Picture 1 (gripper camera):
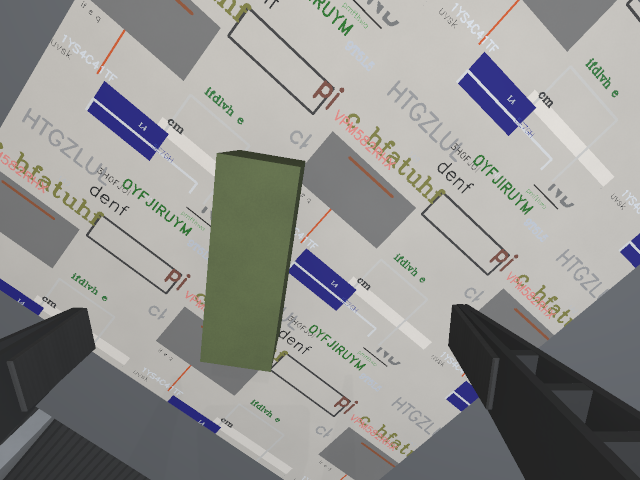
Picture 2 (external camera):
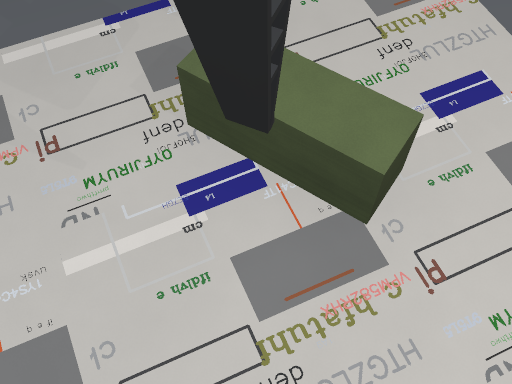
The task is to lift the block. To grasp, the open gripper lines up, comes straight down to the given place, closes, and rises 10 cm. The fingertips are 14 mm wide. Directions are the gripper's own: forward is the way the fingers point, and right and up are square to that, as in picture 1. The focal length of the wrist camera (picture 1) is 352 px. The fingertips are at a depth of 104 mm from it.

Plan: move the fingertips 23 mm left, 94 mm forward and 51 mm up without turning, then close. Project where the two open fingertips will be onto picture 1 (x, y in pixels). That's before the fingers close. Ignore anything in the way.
(143, 145) and (349, 141)

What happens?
It slips out as the fingers close.

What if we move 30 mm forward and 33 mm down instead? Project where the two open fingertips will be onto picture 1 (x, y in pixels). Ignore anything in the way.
(155, 361) and (416, 360)

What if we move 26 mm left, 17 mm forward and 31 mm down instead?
(68, 379) and (355, 377)
